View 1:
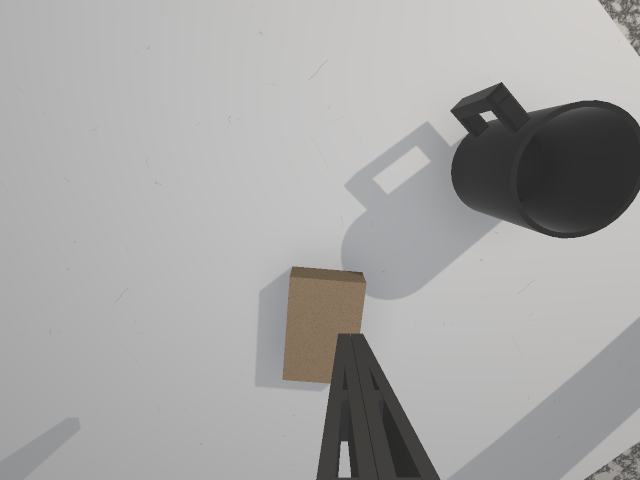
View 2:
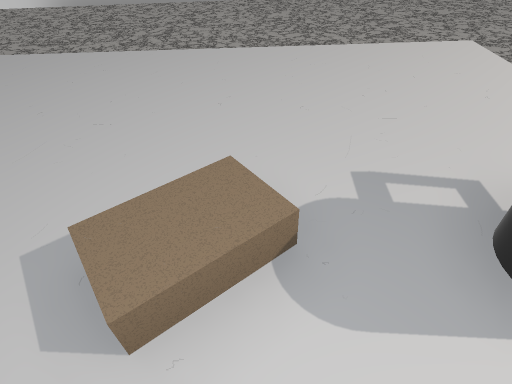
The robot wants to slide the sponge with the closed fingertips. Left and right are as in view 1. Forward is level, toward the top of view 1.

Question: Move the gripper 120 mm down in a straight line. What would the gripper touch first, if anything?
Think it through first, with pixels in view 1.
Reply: Path of the gripper's tip: [350, 347] to [334, 249]
Height above the table: 186 mm to 66 mm
Nothing is in the way.
Answer: Nothing
